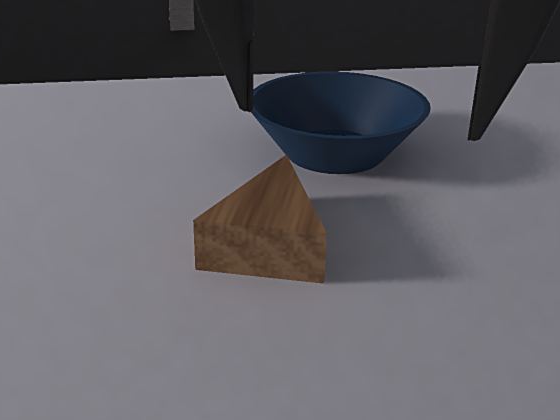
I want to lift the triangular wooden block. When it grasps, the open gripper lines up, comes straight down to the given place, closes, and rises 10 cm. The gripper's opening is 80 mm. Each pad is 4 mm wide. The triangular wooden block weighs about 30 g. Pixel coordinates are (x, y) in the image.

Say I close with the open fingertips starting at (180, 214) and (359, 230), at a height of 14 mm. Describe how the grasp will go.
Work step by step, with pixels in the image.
Way in: clear.
The fingers overlap it by 11 mm from their tips.
Width at the pads: 39 mm
Once gripped, the pads press on it about 20° from head-on.
Weight: about 30 g
Center of mass: (268, 224), 2 mm horizontally from the middle of where it's gripped
The pads can hold that.
Answer: It's held firmly, and lifts cleanly.
